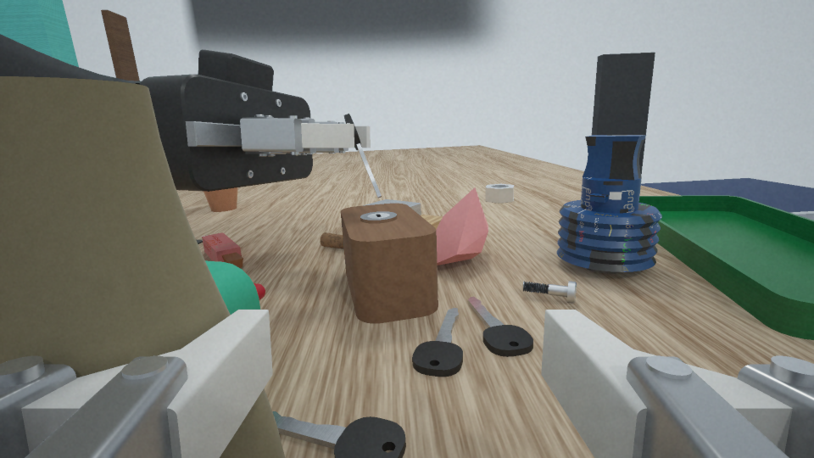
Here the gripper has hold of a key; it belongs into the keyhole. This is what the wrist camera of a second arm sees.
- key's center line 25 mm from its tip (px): (364, 159)
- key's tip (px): (379, 197)
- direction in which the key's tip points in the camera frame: [0.38, 0.90, -0.22]
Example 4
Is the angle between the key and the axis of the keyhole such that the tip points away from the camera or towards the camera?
towards
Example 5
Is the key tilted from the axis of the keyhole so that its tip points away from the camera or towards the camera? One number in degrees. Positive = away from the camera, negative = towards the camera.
-30
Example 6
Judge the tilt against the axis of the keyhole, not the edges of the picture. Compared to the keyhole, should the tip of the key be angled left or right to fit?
Left.
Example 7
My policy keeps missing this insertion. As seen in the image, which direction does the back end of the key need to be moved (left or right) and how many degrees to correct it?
Right, 18 degrees
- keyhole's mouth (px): (378, 215)
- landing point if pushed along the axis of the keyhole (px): (380, 215)
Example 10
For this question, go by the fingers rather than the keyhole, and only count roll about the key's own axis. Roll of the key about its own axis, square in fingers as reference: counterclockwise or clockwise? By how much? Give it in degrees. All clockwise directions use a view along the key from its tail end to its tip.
Hard to tell from this view: probably between 19° counterclockwise and 58° counterclockwise. A closer look or another angle would help.
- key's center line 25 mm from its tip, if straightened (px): (376, 152)
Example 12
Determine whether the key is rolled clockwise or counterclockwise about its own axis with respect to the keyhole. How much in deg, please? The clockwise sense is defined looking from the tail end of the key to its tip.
Hard to tell from this view: somewhere between 33° clockwise and 6° counterclockwise. A closer look or another angle would help.
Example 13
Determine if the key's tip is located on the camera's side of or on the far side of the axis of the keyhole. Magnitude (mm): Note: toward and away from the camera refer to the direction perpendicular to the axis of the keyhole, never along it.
Hard to tell from this view: probably between 3.0 mm to the camera's side and 8.0 mm to the far side. A closer look or another angle would help.
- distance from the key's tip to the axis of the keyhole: 1.3 mm
